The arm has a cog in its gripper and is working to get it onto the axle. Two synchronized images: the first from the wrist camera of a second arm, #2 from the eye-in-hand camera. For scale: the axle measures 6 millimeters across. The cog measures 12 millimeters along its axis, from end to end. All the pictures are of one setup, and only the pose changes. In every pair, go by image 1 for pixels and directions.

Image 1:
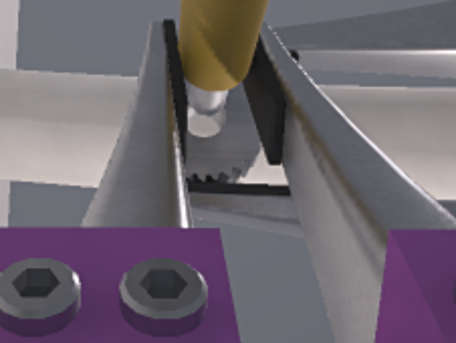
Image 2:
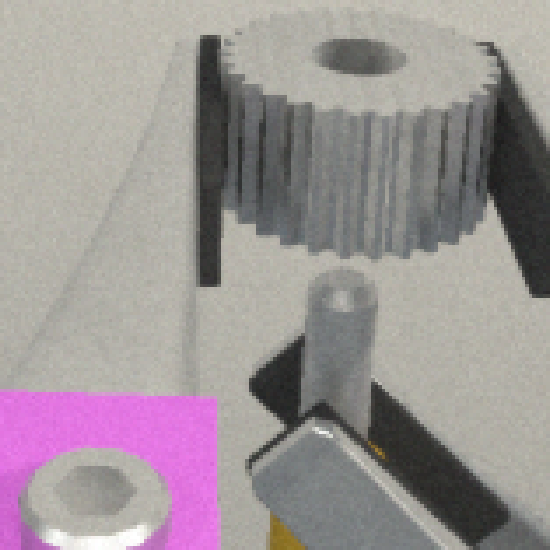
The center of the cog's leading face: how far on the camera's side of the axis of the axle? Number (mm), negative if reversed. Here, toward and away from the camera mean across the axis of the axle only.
0.0

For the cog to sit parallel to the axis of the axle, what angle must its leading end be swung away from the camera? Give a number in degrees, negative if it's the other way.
0

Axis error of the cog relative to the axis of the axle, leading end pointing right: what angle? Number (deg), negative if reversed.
0
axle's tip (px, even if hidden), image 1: (206, 99)
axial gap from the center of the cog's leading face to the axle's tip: 8.4 mm

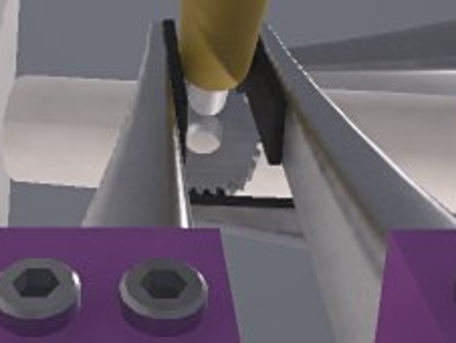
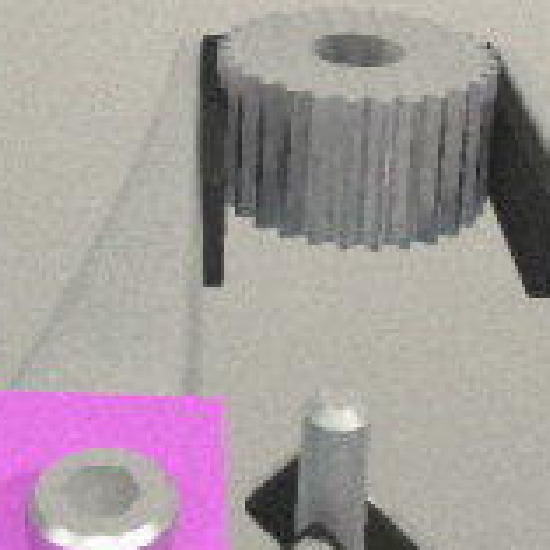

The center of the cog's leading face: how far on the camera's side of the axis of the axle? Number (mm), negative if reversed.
-0.2

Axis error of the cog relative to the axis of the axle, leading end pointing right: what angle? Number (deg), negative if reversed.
-2
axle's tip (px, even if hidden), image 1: (206, 99)
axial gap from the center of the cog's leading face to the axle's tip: 19.7 mm

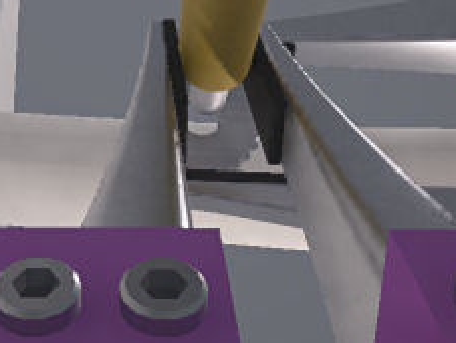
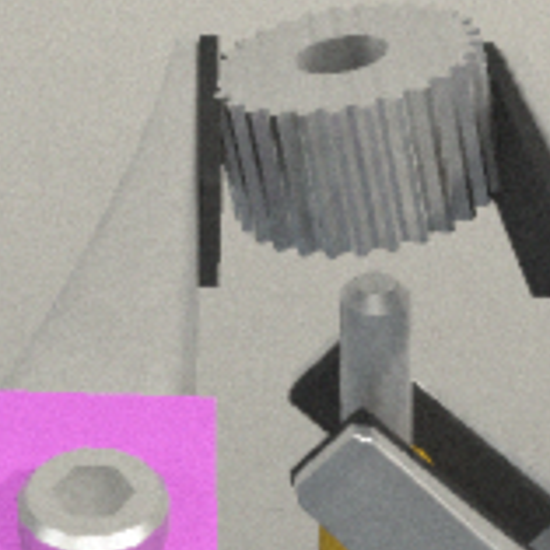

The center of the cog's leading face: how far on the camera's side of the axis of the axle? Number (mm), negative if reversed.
-0.5

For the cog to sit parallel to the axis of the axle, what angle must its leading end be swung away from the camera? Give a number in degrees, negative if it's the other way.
9

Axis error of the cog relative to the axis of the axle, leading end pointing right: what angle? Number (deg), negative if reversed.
3
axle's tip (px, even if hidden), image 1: (206, 99)
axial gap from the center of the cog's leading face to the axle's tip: 8.9 mm
